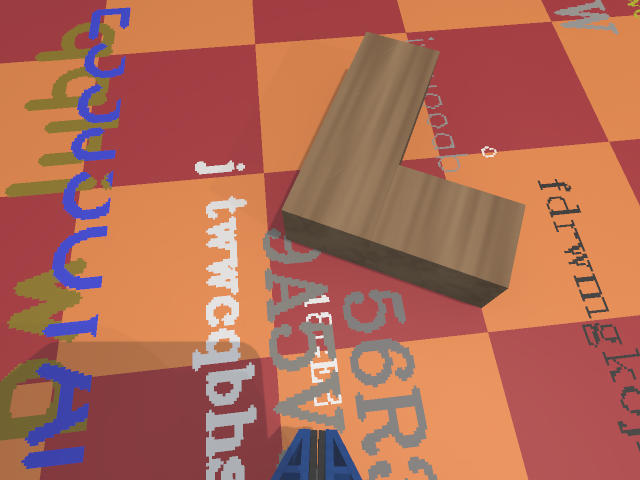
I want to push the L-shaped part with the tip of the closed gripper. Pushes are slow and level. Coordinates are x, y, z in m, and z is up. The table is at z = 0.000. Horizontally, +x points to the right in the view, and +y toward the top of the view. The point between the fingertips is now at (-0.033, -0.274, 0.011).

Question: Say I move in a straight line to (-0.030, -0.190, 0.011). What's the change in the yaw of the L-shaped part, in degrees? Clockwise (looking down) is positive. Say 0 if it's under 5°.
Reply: 35

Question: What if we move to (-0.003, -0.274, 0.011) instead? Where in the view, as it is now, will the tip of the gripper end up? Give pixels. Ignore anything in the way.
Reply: (455, 459)

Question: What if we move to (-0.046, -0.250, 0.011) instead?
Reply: (266, 347)
